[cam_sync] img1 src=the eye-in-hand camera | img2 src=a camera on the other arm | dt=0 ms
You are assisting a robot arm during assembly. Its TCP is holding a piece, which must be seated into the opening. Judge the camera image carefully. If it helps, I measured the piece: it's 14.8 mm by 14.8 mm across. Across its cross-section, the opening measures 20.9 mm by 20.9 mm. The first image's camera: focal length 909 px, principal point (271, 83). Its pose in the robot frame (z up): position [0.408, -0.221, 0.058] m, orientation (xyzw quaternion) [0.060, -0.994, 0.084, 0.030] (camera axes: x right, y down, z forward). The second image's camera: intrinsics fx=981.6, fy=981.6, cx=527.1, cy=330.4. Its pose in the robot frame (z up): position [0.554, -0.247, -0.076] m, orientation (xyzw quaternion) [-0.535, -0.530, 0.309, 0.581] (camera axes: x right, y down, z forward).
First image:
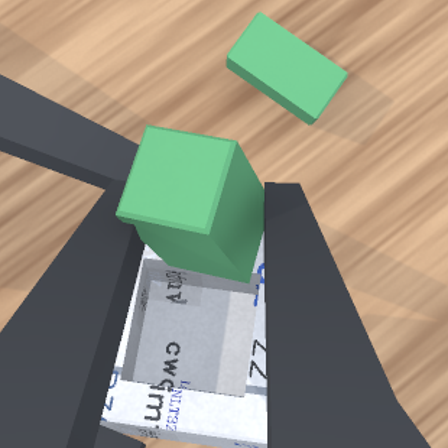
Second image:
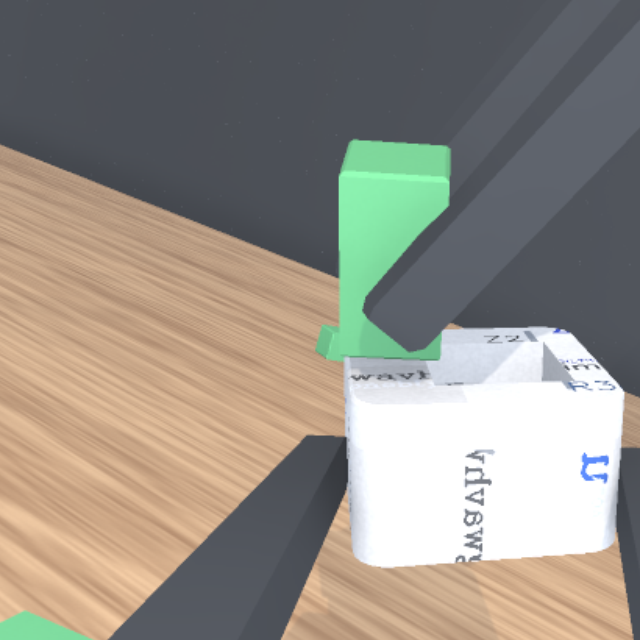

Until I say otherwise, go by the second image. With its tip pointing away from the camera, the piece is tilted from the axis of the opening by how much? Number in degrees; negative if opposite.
13
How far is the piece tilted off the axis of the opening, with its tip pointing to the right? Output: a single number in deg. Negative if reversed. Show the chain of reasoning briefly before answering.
Tip at (392, 336)
20 mm back along its center line: (396, 216)
If it were straight, that would be at (392, 208)
The difference has a component of 5.0 px to the right
At about 6.85 px/mm, that's 5.0 / 6.85 = 0.7 mm
Its rear end leans asin(0.7 / 20) = 2° that way, so its tip points to the left
So: -2
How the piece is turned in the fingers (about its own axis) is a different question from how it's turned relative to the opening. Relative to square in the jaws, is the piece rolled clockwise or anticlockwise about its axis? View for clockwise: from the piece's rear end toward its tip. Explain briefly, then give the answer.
Across its tip, its midline runs from (348, 334) to (436, 338)
Square in the fingers, that would run from (348, 340) to (435, 333)
So it's rolled about 15° clockwise
So: Clockwise
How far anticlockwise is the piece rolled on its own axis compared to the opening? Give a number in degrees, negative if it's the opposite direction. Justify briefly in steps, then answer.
Across its tip, its midline runs from (348, 334) to (436, 338)
Matched to the opening, that would run from (348, 337) to (436, 336)
So it's rolled about 8° clockwise
So: -8
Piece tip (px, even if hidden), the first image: (221, 234)
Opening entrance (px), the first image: (192, 325)
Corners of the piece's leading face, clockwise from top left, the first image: (196, 191), (267, 205), (247, 280), (174, 264)
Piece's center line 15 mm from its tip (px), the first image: (199, 206)
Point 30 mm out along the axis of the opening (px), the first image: (184, 284)
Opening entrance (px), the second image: (493, 362)
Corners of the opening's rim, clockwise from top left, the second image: (419, 344), (543, 341), (575, 380), (434, 385)
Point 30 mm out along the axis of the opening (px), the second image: (498, 168)
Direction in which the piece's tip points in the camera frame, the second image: [-0.09, 0.88, 0.47]
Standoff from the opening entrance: 3.7 mm
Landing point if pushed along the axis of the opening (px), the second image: (392, 359)
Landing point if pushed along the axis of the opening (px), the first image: (221, 240)
